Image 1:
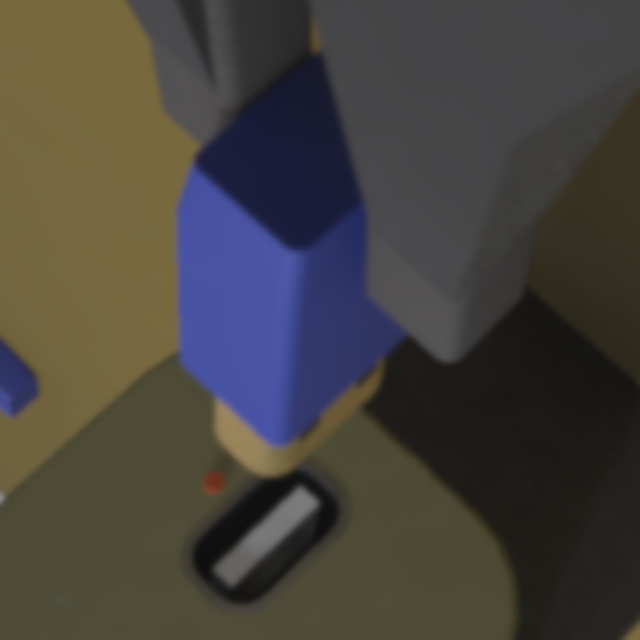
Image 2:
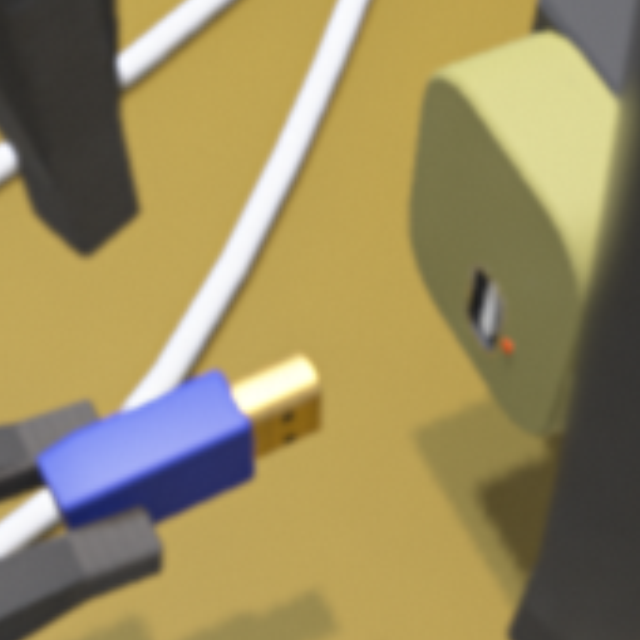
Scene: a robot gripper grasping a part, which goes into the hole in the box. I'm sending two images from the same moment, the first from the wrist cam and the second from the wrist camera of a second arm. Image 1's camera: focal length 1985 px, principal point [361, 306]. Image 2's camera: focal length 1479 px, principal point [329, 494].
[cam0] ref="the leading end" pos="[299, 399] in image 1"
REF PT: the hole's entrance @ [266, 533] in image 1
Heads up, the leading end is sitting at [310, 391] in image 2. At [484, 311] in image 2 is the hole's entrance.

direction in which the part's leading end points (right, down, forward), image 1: [-0.07, 0.45, 0.89]
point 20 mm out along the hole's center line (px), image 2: [367, 359]

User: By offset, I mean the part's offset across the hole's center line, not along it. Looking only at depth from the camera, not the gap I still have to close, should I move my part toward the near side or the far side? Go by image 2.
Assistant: Toward the near side.

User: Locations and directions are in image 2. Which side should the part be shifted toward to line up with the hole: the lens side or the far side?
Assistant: the lens side

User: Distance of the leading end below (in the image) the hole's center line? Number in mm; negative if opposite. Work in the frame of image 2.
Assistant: +1

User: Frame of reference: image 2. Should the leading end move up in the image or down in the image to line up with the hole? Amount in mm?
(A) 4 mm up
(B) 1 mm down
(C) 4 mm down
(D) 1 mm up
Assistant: D
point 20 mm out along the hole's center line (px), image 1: [273, 459]
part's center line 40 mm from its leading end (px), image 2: [61, 505]

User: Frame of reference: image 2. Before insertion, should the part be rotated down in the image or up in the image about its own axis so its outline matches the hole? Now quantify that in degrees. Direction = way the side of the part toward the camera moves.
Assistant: 0°
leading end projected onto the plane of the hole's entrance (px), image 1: [285, 515]
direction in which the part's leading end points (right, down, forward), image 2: [0.88, -0.42, 0.22]
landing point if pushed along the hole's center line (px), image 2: [482, 320]
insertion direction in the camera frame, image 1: [-0.07, 0.42, 0.91]
